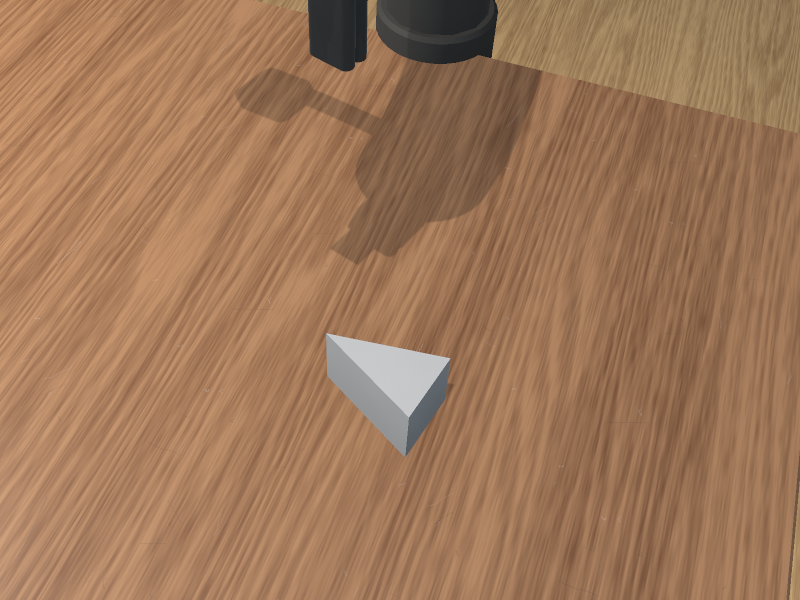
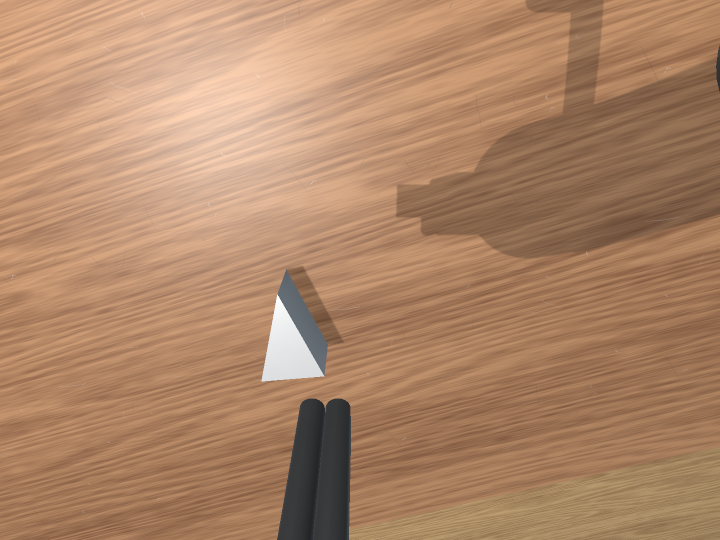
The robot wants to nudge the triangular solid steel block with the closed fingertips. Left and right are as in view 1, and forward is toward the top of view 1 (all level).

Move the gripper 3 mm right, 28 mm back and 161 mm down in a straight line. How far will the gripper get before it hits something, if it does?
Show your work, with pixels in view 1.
Path of the gripper's tip: [338, 55] to [343, 334]
Height above the table: 178 mm to 17 mm
Nothing is in the way.
Answer: All the way
